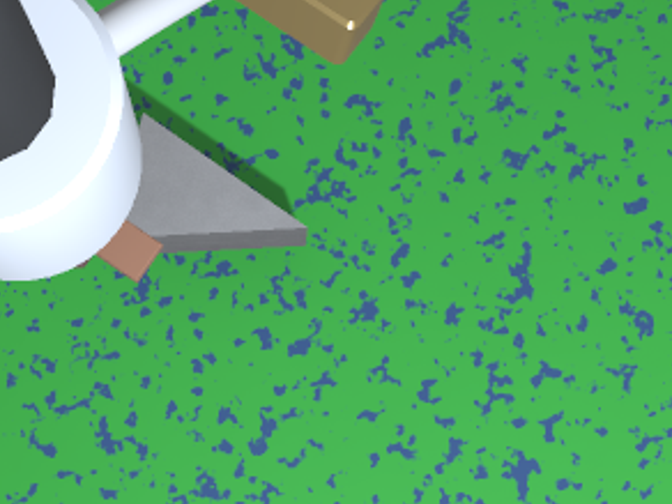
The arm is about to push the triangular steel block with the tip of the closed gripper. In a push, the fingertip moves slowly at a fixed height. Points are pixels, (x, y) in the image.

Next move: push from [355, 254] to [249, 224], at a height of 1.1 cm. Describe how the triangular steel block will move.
It slides along with almost no turn.
